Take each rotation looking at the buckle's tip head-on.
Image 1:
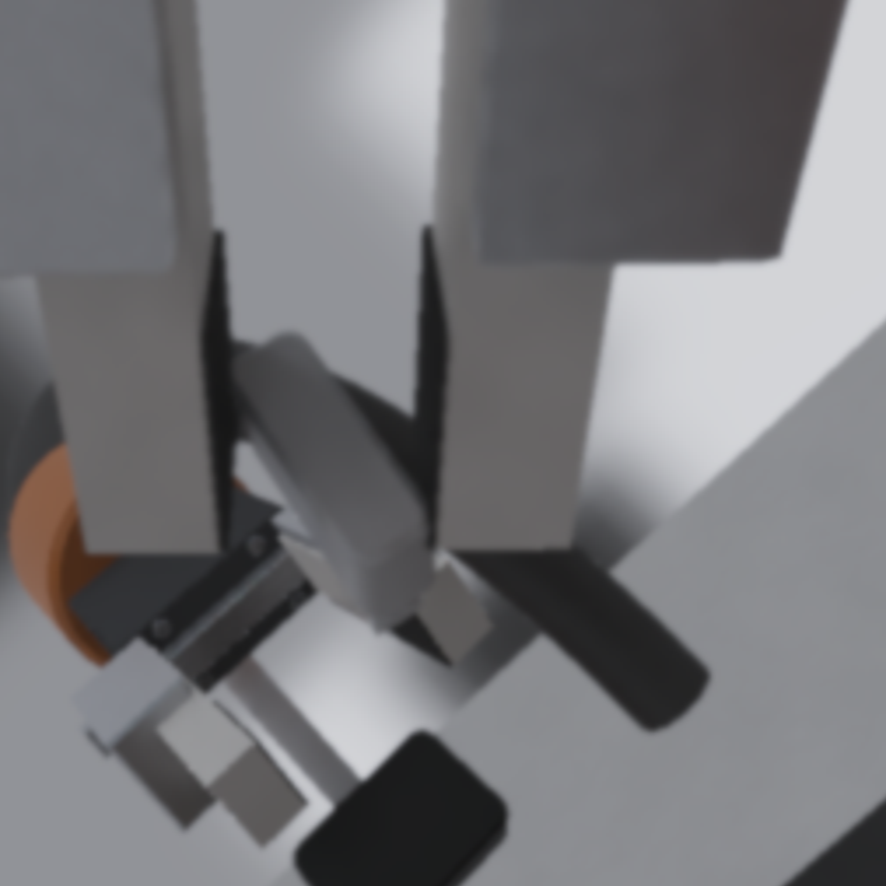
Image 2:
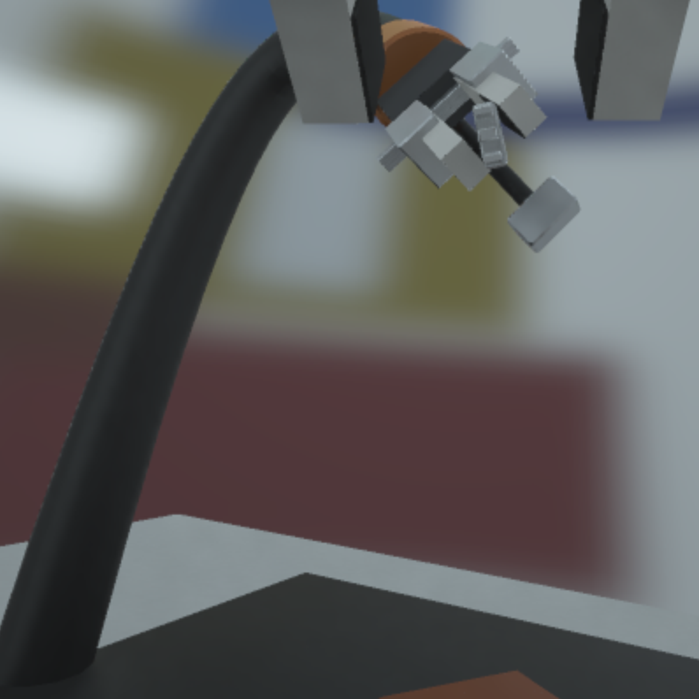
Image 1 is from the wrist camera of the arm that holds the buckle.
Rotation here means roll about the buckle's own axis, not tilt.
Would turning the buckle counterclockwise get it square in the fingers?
yes
